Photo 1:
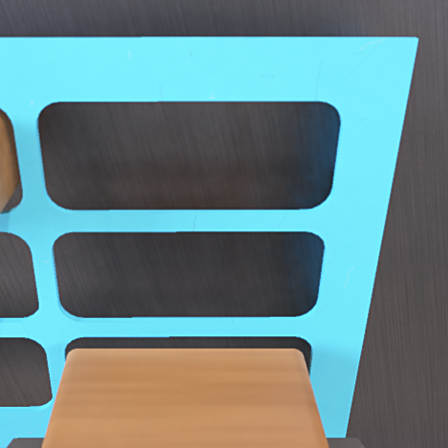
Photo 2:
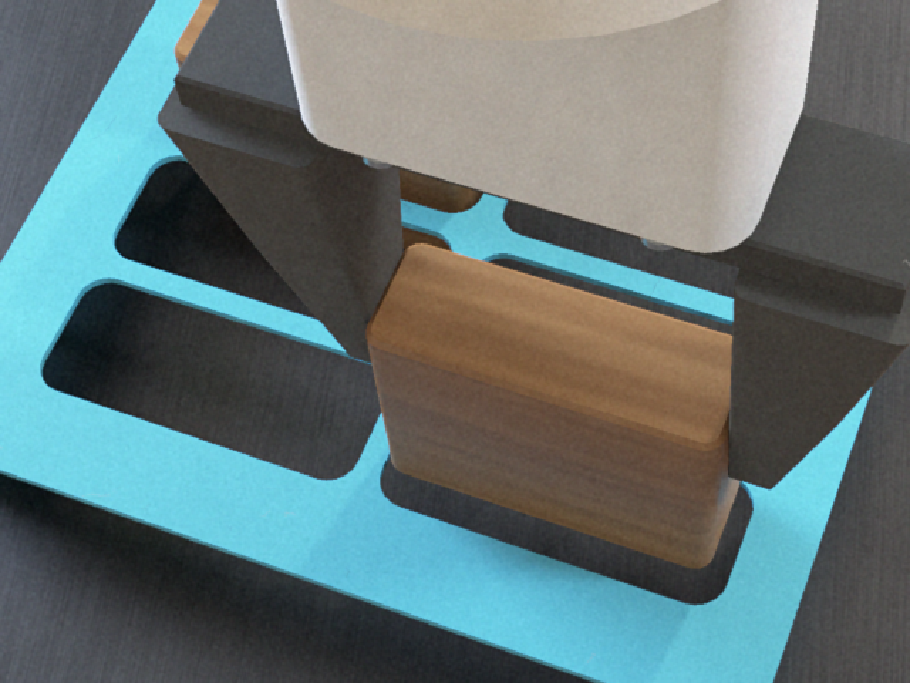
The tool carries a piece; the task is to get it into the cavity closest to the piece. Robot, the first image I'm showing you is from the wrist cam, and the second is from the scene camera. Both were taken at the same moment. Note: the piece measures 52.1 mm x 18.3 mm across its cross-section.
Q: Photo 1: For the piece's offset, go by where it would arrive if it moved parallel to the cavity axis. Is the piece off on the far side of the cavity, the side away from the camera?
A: No
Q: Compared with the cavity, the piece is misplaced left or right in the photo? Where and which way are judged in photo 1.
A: Left
